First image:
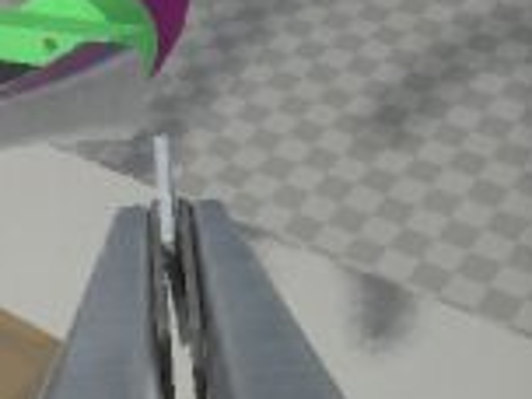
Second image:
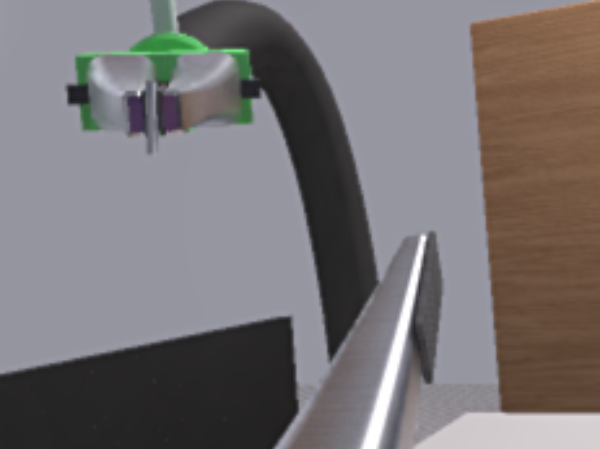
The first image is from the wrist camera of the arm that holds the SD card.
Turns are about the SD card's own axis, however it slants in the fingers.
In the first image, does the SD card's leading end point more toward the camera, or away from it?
away
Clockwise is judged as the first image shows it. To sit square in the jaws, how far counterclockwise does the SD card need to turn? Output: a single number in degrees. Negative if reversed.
-4
